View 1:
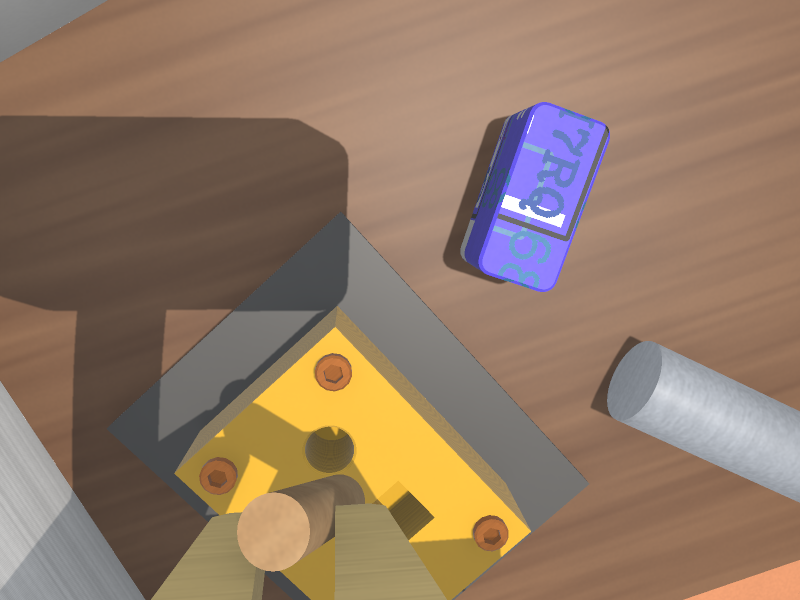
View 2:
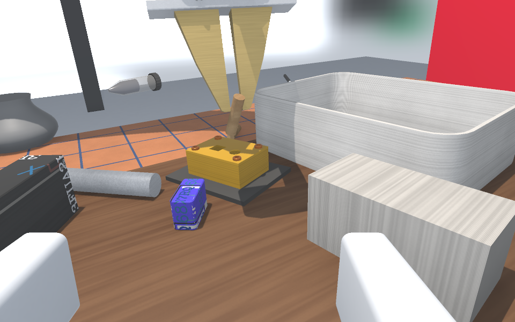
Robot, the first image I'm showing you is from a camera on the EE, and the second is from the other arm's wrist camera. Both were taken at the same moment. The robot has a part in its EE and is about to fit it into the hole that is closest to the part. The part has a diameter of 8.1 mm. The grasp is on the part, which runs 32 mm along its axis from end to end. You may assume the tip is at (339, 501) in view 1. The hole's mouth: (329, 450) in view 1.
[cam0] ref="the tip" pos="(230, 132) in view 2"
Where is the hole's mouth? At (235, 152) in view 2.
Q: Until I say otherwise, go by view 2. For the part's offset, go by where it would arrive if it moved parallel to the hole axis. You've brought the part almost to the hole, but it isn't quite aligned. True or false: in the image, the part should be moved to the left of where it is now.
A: False

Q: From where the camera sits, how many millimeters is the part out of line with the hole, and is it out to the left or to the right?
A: 2.1 mm, to the left

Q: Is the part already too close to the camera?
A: No

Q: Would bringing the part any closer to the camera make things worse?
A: No

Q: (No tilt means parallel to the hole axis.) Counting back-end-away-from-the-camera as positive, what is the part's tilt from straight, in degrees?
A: -20 degrees
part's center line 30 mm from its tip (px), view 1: (278, 529)
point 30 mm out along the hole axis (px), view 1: (322, 540)
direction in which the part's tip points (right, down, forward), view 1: [0.13, 0.18, 0.97]
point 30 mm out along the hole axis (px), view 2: (232, 114)
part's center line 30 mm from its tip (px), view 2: (238, 99)
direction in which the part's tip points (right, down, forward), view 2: [-0.24, 0.72, 0.65]
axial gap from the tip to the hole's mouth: 15.2 mm
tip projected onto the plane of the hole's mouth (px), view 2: (232, 151)
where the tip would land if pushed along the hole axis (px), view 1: (340, 461)
